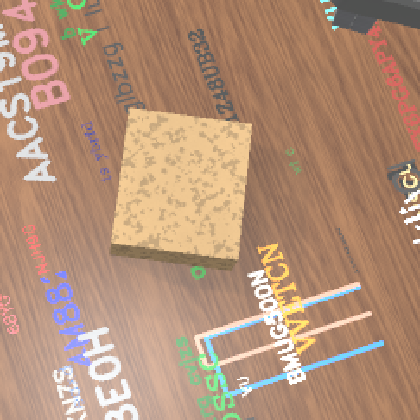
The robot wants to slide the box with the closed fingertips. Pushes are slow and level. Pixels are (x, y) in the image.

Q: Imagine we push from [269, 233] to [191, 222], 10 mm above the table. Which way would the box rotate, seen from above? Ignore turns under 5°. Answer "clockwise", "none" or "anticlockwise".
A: clockwise
